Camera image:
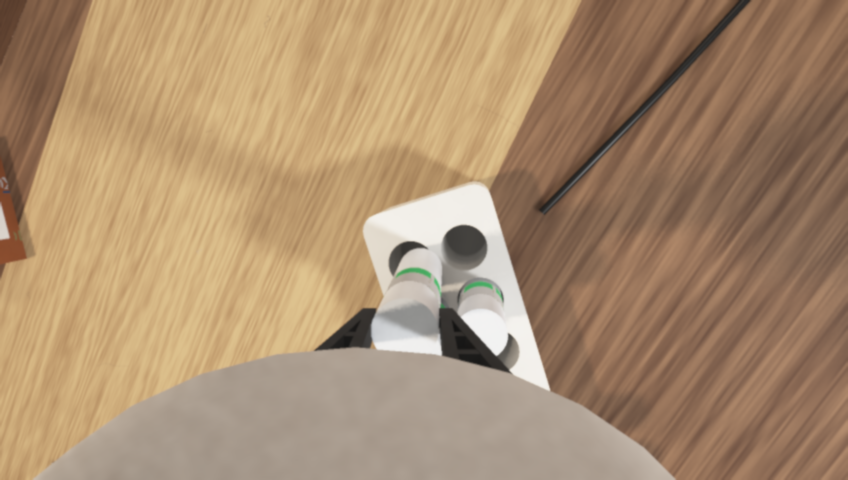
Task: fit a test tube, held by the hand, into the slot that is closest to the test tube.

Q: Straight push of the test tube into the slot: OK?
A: No. Tilt the test tube's rear end 3.1° to the left, pivoting on its tip. Shift the test tube 5 mm to the left and 2 mm toward the top of the picture. Then guide it straight in.
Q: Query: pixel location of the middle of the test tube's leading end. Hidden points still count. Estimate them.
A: (420, 269)
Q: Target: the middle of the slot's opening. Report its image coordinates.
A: (411, 263)
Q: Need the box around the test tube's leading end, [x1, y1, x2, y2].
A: [401, 250, 439, 287]
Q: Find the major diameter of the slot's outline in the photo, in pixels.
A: 46
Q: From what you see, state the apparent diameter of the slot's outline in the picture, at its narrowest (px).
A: 45
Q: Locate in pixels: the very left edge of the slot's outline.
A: (388, 263)
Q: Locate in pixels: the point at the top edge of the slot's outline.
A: (411, 240)
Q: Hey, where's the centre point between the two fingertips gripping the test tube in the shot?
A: (407, 316)
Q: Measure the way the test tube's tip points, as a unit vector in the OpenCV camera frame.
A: [0.04, -0.14, 0.99]
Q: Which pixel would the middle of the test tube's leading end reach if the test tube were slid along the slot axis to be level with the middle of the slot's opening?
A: (421, 268)
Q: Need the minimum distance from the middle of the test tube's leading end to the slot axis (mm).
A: 5
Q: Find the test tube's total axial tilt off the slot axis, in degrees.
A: 3.1
